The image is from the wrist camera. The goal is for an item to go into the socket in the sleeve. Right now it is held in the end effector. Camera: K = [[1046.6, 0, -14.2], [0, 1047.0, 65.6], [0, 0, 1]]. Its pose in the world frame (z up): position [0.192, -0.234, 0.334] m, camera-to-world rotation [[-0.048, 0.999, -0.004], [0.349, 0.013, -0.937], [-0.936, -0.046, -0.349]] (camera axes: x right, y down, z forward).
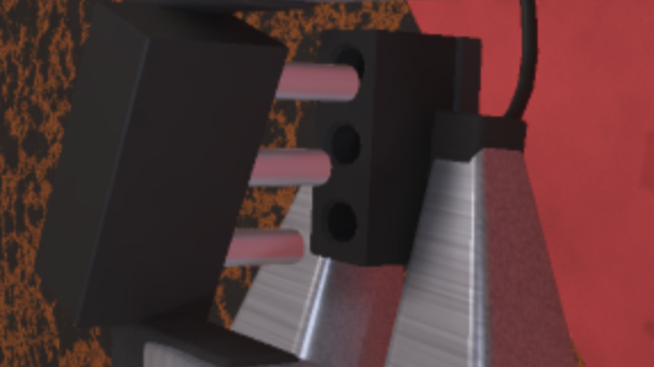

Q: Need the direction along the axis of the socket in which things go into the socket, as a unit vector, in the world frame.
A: [0.00, -0.09, -1.00]
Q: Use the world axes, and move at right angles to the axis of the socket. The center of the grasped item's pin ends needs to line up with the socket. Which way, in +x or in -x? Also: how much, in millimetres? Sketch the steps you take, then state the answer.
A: Move down in the image ≈ -3.2 mm, along [1.00, 0.08, 0.00]
Move away from the camera ≈ 15.9 mm, along [0.08, -0.99, 0.09]
x: -3.2 × 1.0 + 15.9 × 0.08 = -1.9 mm
Final answer: 1.9 mm -x
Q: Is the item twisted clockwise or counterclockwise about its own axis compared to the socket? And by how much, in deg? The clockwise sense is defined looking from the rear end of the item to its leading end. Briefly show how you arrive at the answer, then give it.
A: Across its leading end, its midline runs from (288, 259) to (350, 67)
Matched to the socket, that would run from (313, 273) to (323, 60)
So it's rolled about 21° clockwise
Final answer: 21° clockwise
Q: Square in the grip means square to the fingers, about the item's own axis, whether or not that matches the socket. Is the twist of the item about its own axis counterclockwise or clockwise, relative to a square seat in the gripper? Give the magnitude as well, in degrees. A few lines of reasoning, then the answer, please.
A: Across its leading end, its midline runs from (288, 259) to (350, 67)
Square in the fingers, that would run from (313, 273) to (323, 60)
So it's rolled about 21° clockwise
Final answer: 21° clockwise
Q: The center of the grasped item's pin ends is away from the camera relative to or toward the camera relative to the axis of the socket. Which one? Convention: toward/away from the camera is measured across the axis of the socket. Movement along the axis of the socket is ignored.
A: toward
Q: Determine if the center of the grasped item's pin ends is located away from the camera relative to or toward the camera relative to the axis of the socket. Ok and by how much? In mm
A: 15.9 mm toward
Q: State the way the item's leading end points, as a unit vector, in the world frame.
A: [0.00, -0.05, -1.00]
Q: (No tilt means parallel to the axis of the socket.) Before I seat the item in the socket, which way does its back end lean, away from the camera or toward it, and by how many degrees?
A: Away from the camera, by 2 degrees.
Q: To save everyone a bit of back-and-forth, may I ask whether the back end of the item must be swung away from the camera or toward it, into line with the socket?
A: Toward
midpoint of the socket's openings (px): (342, 145)
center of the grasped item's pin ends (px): (318, 167)
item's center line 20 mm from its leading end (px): (192, 165)
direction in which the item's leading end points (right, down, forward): [0.92, 0.05, 0.40]
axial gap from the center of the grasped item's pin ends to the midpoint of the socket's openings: 19.8 mm
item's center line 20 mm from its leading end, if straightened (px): (195, 166)
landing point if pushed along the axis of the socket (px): (426, 167)
